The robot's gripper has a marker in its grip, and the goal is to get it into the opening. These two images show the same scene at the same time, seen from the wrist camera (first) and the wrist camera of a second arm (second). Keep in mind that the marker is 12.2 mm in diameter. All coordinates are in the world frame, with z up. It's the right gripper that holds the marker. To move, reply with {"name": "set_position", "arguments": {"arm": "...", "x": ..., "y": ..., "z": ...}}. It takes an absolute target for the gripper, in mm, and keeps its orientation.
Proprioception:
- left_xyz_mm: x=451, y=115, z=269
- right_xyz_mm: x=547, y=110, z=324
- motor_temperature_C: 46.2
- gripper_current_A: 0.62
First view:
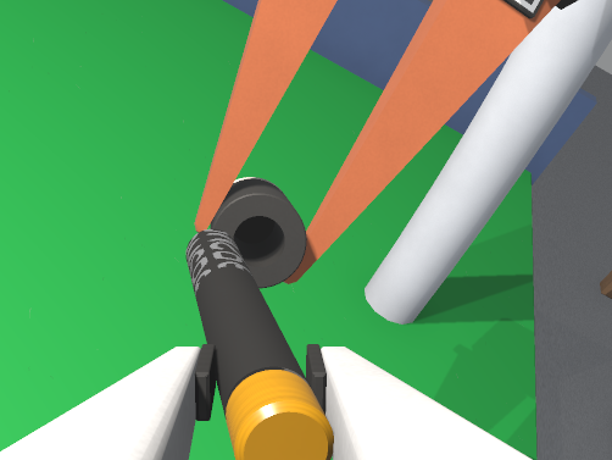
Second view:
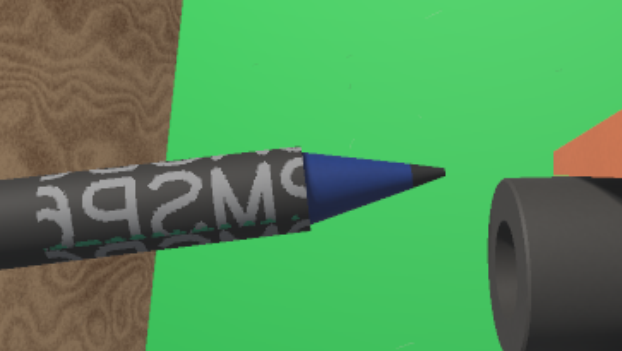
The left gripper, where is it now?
x=451, y=115, z=269
